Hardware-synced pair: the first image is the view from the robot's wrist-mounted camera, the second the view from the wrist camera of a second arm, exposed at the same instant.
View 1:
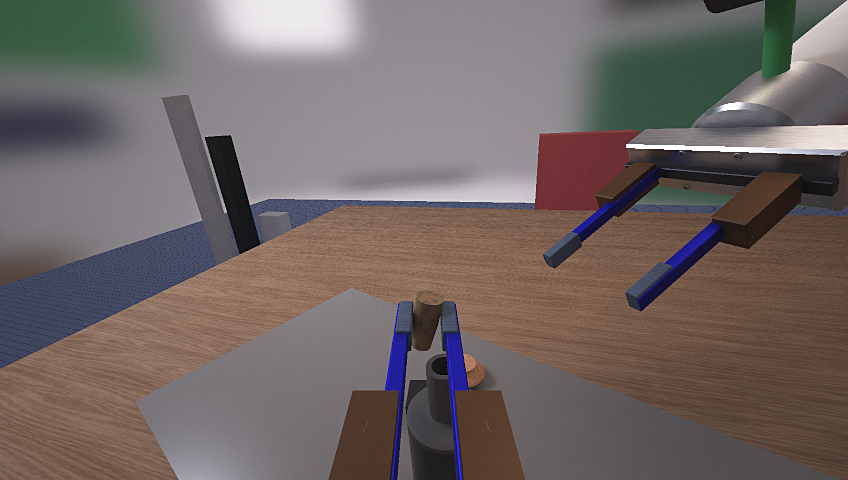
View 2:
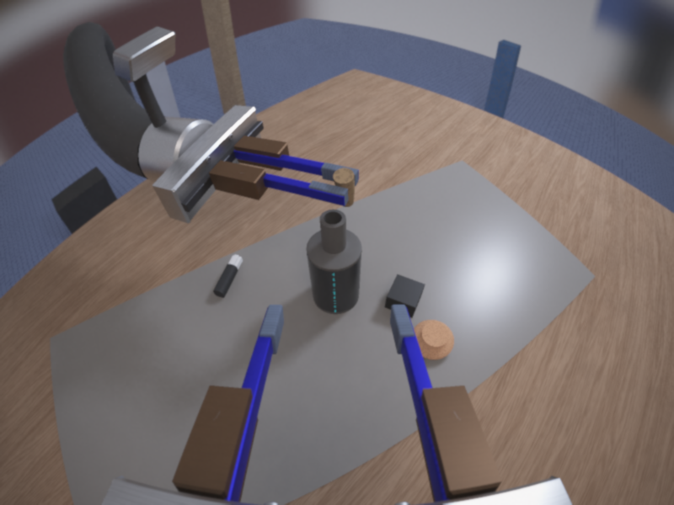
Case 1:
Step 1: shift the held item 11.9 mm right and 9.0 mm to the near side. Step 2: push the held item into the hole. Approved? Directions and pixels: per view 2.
No. That move goes the wrong way. Swing the held item's top 5° right and 11° to the far side, pivoting on its tip. Move the held item 11.9 mm left and 9.0 mm to the near side. Then guide it straight in.
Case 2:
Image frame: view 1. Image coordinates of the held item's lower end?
(421, 344)
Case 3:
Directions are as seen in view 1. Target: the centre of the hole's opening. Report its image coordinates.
(444, 365)
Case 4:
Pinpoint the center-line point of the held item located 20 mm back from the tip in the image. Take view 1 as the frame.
(426, 316)
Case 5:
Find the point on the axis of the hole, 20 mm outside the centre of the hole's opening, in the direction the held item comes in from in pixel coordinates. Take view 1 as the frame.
(442, 337)
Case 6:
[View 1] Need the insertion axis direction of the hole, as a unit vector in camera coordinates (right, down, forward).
[0.06, 0.93, 0.37]
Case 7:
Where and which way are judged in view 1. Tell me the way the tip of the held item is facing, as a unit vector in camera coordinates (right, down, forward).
[-0.16, 0.92, 0.37]
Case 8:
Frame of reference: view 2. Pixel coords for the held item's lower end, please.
(346, 201)
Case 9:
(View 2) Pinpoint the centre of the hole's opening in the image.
(332, 217)
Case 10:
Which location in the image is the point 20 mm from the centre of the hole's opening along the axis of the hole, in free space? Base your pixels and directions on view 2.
(332, 199)
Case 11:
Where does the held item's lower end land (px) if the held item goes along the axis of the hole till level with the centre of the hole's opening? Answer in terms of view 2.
(346, 210)
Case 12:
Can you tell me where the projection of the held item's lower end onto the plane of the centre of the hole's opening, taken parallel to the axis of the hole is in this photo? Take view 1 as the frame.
(422, 357)
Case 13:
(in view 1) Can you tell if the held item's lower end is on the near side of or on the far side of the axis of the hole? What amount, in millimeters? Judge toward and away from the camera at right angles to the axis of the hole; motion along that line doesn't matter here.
7.9 mm to the far side
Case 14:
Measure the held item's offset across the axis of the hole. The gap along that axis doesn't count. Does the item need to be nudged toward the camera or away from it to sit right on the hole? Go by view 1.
Toward it
